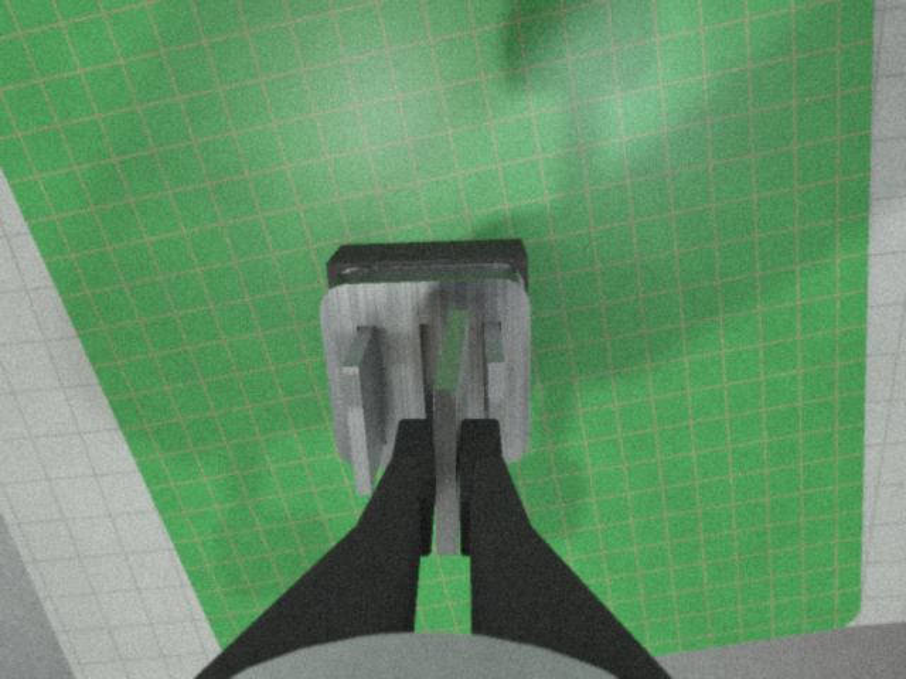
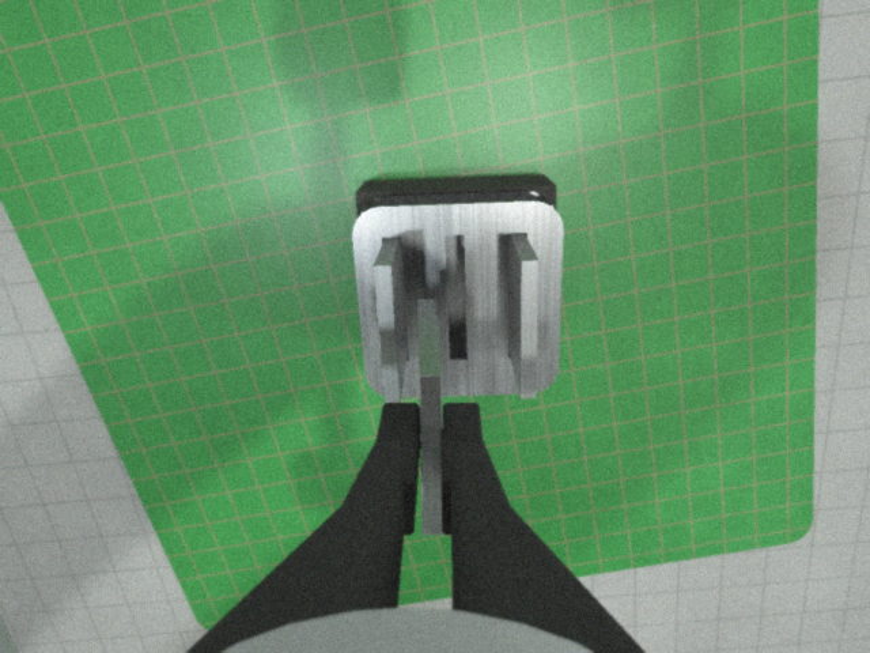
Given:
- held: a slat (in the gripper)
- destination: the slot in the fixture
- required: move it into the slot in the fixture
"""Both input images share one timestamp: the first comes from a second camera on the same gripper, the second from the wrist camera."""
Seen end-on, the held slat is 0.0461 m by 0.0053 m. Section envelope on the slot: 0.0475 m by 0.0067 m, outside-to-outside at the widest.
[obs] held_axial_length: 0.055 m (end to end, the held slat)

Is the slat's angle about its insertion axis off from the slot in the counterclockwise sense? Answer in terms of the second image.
No.
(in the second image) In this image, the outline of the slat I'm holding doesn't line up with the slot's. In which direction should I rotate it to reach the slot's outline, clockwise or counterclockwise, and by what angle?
Counterclockwise, 2°.
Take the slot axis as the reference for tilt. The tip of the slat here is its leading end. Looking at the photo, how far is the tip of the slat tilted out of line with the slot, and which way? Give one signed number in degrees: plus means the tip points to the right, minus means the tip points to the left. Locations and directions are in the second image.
-3°
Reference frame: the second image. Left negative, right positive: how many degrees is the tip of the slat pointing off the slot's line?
-3°
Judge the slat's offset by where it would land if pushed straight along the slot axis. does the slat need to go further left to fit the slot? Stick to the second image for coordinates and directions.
no
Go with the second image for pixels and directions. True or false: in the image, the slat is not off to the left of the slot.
False
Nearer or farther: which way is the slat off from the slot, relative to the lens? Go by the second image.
Farther
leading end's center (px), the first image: (459, 378)
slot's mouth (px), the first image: (432, 385)
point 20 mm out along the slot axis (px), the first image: (429, 411)
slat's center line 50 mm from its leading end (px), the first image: (447, 465)
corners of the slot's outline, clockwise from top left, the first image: (419, 324), (438, 323), (444, 442), (426, 442)
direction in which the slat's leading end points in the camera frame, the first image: [0.05, -0.36, 0.93]
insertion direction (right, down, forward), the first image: [0.00, -0.36, 0.93]
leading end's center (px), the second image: (426, 364)
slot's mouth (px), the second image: (456, 299)
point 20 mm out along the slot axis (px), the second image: (457, 319)
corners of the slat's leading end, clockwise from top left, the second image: (417, 299), (434, 298), (435, 425), (420, 425)
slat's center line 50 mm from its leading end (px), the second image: (431, 448)
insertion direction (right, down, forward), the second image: [0.00, -0.36, 0.93]
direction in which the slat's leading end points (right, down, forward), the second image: [-0.05, -0.36, 0.93]
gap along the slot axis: 24.6 mm
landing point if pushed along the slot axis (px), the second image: (428, 336)
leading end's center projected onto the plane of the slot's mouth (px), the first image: (460, 348)
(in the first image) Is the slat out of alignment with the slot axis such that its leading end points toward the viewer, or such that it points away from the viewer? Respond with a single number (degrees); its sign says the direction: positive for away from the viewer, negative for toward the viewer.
0
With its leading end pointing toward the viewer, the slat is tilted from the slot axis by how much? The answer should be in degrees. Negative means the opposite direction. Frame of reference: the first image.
0
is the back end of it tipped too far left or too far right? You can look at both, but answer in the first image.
left
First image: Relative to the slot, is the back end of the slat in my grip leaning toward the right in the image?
No
